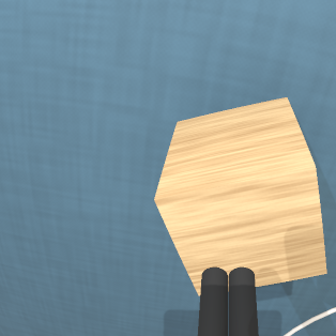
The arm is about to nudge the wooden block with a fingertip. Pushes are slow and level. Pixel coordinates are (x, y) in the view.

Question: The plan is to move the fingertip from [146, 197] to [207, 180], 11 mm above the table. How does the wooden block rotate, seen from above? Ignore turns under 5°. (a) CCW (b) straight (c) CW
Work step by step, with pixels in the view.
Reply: In the view, it goes mostly right.
The center of mass is at [245, 191]. Projected to the push's height, it's at [244, 167].
The push's line passes through the center of mass.
Pushing right, through the center of mass, slides it with almost no turn.
Answer: b
